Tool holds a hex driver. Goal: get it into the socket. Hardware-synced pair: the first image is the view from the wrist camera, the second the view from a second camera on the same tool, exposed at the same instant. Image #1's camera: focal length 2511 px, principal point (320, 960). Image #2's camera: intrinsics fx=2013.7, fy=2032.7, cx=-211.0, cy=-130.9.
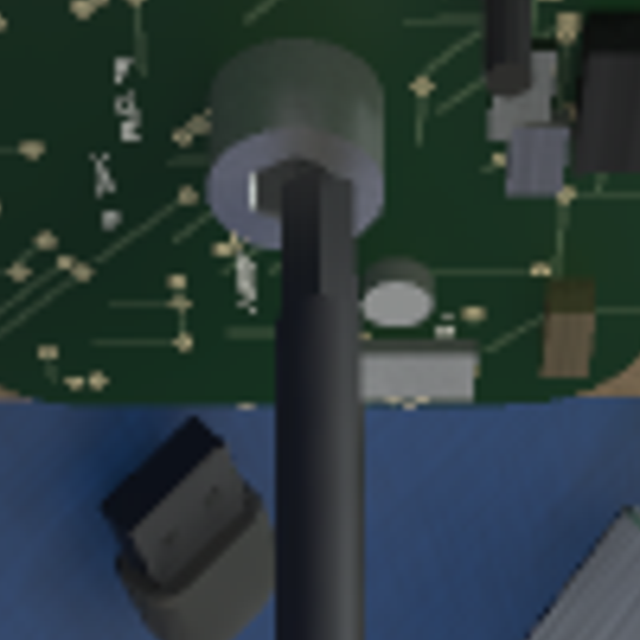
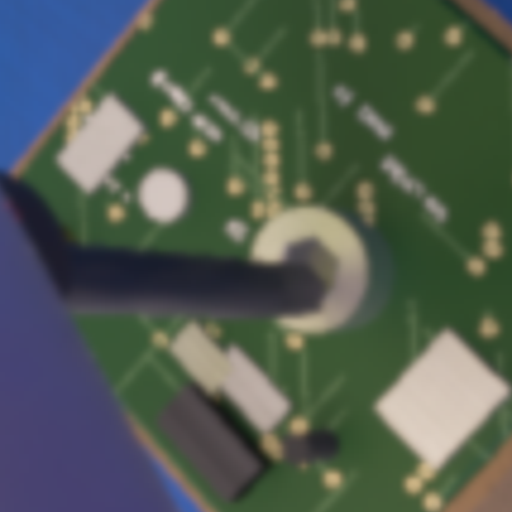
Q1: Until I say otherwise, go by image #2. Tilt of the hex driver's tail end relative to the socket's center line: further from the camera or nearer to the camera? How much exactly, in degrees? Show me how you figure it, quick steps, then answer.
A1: If it were straight, the hex driver would be seen about 22° from end-on
It's seen about 24° from end-on
Its tail end leans 24 - 22 = 2° further from the camera, so its leading end points nearer to the camera
Answer: 2° further

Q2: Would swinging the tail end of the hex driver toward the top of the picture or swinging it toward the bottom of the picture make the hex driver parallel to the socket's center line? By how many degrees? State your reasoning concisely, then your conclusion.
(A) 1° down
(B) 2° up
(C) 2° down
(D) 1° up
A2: Leading end at (303, 291)
30 mm back along its center line: (154, 282)
If it were straight, that would be at (163, 292)
The difference has a component of 9.9 px toward the top of the picture
At about 12.38 px/mm, that's 9.9 / 12.38 = 0.8 mm
Its tail end leans asin(0.8 / 30) = 2° that way, so its leading end points toward the bottom of the picture
Answer: C
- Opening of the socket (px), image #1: (295, 192)
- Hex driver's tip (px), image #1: (319, 192)
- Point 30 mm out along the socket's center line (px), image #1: (293, 586)
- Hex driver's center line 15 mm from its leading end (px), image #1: (319, 389)
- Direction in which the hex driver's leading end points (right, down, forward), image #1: [0.00, -0.92, 0.38]
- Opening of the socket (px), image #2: (307, 269)
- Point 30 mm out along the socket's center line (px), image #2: (169, 266)
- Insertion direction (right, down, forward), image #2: [0.59, 0.16, 0.79]
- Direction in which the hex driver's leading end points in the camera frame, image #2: [0.61, 0.19, 0.77]
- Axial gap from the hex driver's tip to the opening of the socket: 1.3 mm
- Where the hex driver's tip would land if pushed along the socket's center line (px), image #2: (308, 291)
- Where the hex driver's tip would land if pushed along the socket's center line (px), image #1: (319, 176)

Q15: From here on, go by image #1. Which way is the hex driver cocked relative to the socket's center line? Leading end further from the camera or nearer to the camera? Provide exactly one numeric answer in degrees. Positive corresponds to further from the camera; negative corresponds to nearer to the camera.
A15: -2
